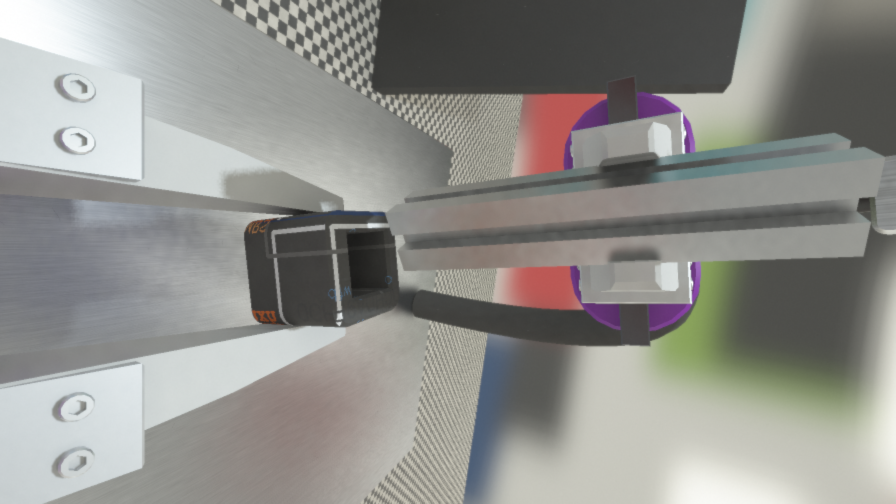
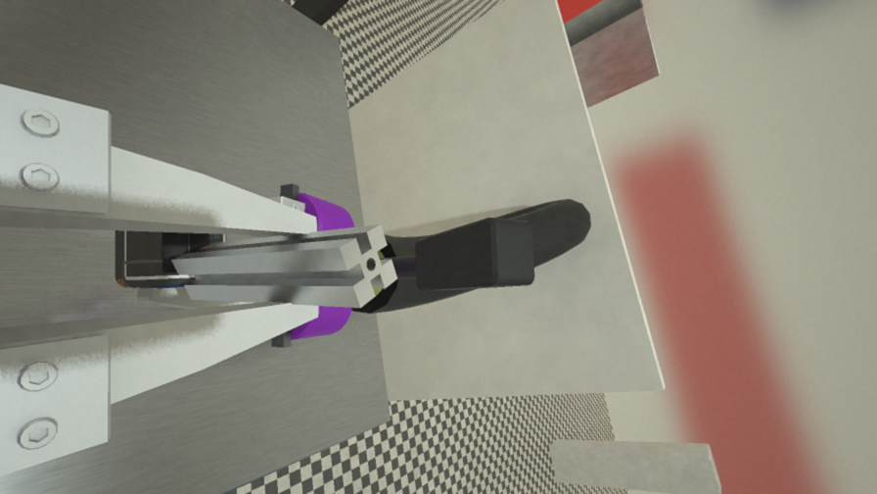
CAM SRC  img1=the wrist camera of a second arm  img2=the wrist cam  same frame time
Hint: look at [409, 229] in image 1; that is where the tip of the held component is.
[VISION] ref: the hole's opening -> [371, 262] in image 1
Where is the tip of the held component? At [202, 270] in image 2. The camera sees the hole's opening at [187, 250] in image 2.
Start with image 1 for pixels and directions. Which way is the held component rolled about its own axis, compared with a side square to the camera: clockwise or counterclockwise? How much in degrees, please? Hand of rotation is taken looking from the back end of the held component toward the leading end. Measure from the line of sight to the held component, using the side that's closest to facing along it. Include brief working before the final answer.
Across its leading end, its midline runs from [400, 201] to [417, 256]
Square to the camera, that would run from [406, 199] to [411, 259]
So it's rolled about 22° counterclockwise
Answer: 22° counterclockwise

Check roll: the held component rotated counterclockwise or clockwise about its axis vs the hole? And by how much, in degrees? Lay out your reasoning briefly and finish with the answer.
Across its leading end, its midline runs from [400, 201] to [417, 256]
Matched to the hole, that would run from [406, 199] to [411, 259]
So it's rolled about 23° counterclockwise
Answer: 23° counterclockwise

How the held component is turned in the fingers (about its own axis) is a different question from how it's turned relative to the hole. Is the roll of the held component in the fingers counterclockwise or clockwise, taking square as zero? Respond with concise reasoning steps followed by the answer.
Across its leading end, its midline runs from [400, 201] to [417, 256]
Square in the fingers, that would run from [406, 199] to [411, 259]
So it's rolled about 23° counterclockwise
Answer: counterclockwise
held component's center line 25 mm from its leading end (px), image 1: [506, 221]
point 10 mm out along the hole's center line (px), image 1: [404, 260]
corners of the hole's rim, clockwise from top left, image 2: [163, 228], [210, 230], [210, 271], [163, 273]
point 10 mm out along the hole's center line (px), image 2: [201, 249]
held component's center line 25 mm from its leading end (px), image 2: [242, 269]
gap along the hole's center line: 12.0 mm
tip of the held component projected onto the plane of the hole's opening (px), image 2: [186, 271]
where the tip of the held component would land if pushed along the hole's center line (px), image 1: [369, 233]

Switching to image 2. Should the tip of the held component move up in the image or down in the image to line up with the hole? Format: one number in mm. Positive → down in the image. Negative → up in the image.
-7.5

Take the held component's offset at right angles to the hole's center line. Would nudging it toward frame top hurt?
No

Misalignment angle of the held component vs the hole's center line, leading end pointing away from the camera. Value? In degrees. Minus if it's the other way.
0
